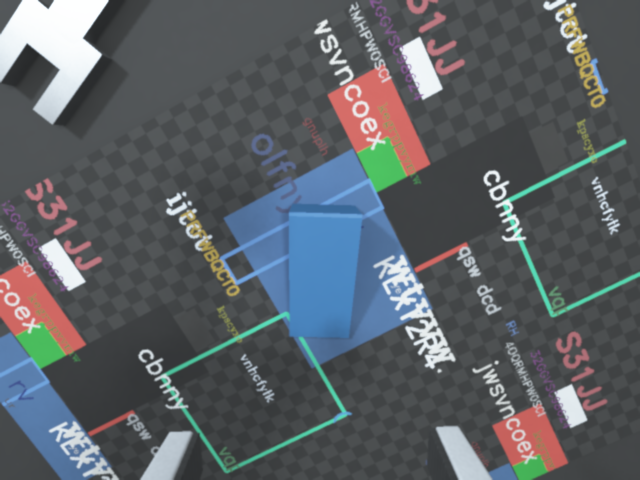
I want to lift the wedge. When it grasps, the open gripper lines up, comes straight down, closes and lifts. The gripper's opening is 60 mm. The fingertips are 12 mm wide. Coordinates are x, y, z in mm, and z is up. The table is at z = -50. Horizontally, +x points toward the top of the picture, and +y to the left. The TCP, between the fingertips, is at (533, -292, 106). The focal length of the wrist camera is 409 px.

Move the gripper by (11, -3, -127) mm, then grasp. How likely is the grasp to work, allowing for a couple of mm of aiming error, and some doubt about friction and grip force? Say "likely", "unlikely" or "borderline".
unlikely

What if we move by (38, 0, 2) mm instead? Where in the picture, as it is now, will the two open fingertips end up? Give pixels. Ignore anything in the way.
(189, 318) and (438, 315)

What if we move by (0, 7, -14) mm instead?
(190, 417) and (390, 413)

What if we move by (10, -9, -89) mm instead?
(269, 297) and (395, 296)

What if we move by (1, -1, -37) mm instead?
(230, 373) and (400, 370)

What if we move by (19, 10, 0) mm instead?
(157, 385) and (392, 381)

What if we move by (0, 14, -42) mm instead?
(192, 369) and (357, 366)
